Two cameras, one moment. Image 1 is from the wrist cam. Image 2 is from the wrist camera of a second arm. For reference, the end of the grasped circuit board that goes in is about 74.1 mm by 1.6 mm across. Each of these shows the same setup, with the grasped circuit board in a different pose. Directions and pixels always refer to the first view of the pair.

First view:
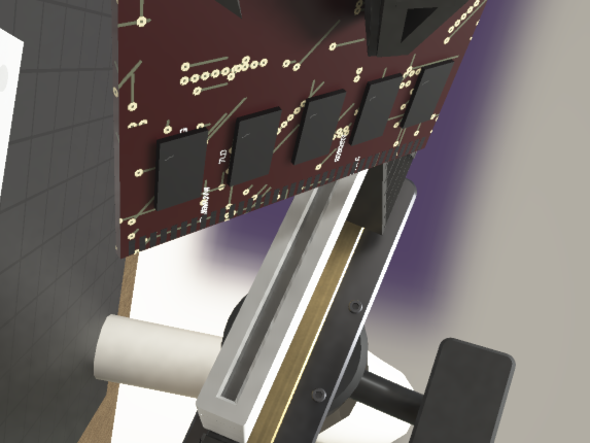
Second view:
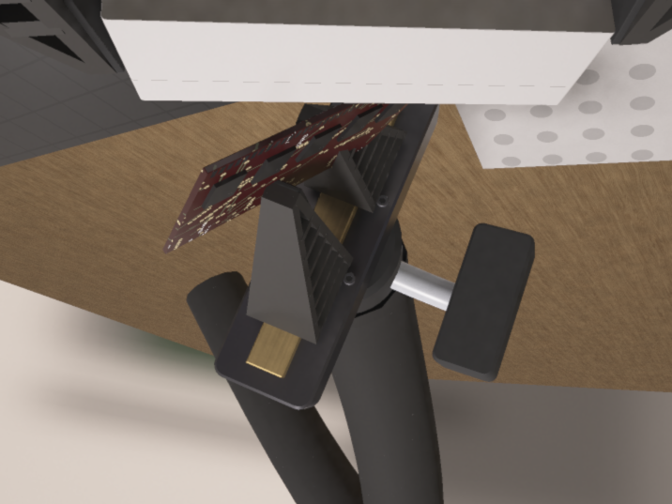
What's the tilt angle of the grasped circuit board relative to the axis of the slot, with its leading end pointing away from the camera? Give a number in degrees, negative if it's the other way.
-18

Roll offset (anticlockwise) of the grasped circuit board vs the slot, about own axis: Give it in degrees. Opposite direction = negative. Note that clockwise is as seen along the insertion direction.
-33
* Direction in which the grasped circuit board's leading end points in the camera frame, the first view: [-0.23, 0.60, 0.77]

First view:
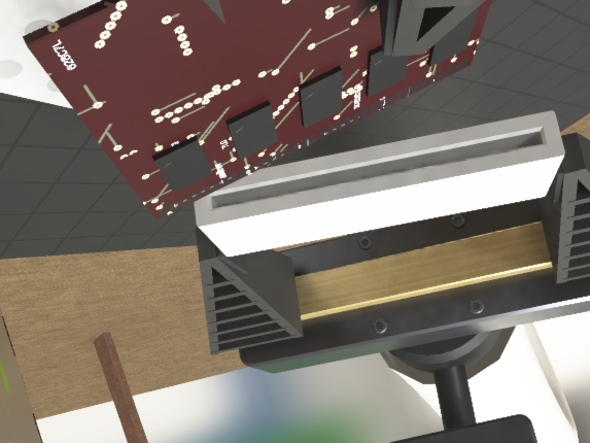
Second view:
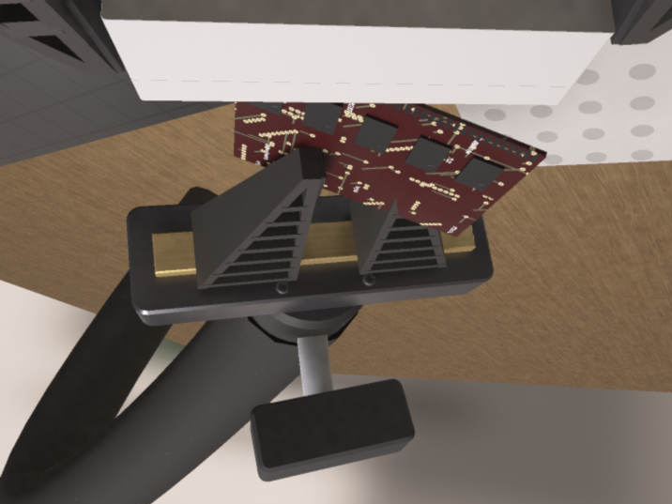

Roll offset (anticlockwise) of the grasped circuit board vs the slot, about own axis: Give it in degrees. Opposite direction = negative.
19
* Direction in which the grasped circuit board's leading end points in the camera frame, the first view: [0.01, 0.22, 0.98]

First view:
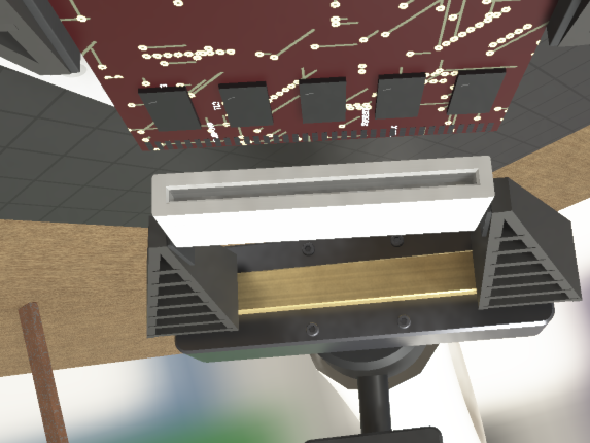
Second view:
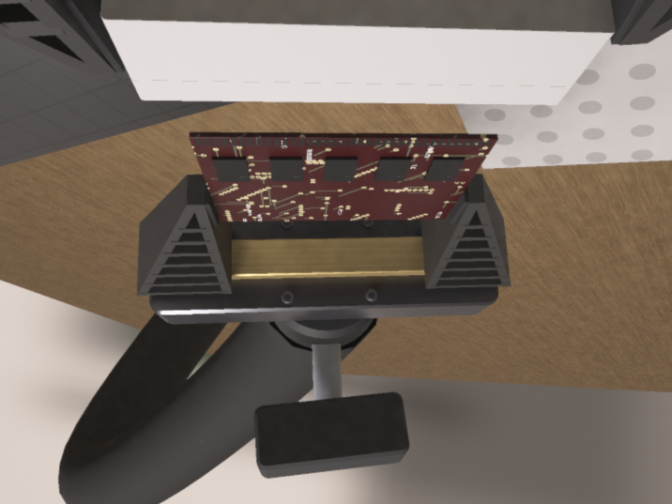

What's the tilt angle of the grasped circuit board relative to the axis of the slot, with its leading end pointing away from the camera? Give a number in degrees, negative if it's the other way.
0

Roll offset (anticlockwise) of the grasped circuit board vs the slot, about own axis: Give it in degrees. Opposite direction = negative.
0
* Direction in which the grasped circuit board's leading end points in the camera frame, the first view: [0.01, 0.22, 0.98]

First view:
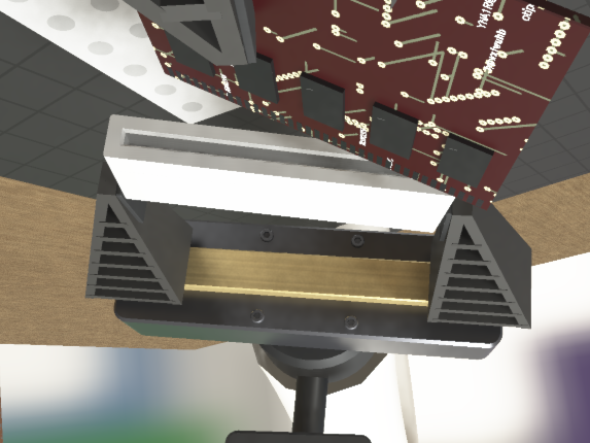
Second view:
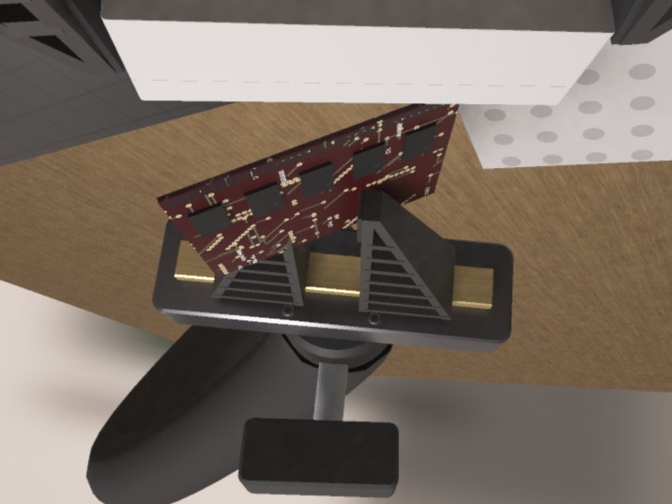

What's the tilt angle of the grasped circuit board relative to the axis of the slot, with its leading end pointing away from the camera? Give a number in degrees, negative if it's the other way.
2

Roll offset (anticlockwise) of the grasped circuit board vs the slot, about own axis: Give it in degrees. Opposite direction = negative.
-20
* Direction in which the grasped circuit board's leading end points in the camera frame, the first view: [0.01, 0.22, 0.98]

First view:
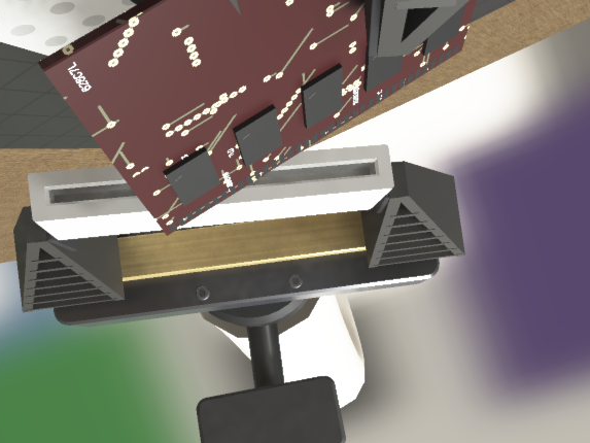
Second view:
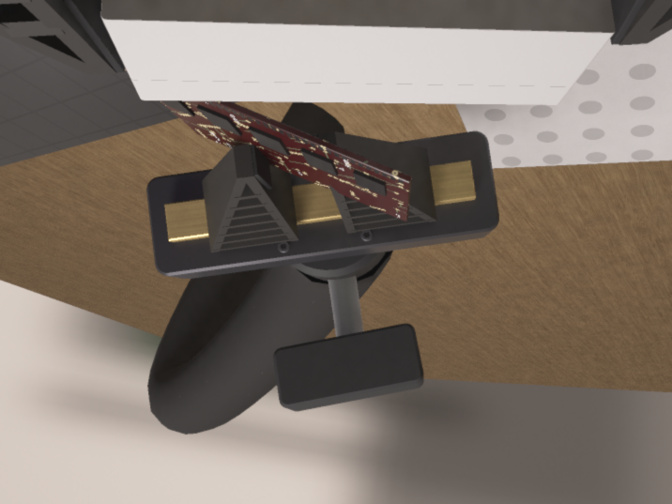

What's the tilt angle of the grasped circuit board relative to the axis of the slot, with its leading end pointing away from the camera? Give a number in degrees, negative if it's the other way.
-6

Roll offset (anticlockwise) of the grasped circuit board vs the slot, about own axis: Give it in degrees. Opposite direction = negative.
26
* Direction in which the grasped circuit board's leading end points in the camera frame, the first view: [0.01, 0.22, 0.98]

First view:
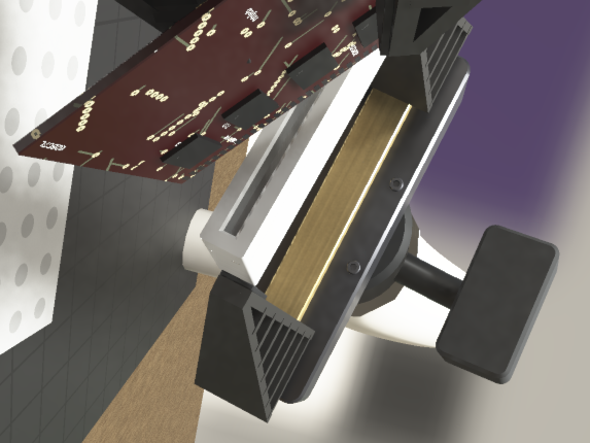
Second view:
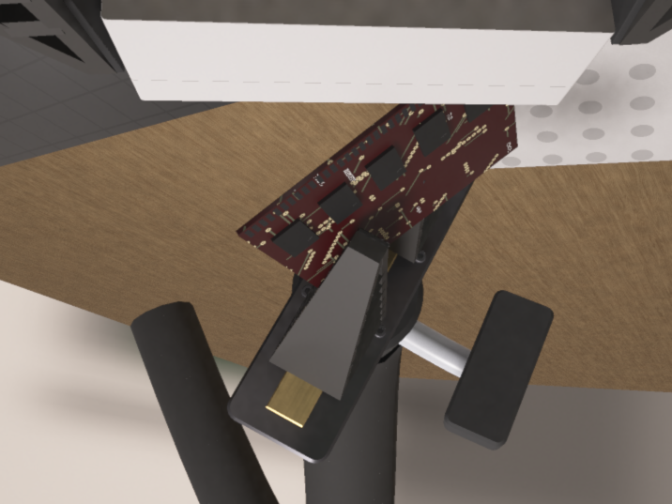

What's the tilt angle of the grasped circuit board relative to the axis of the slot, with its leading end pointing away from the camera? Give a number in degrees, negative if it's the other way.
19

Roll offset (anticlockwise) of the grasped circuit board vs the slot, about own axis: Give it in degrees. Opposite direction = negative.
-32
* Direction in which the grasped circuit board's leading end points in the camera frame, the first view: [0.15, -0.11, 0.98]
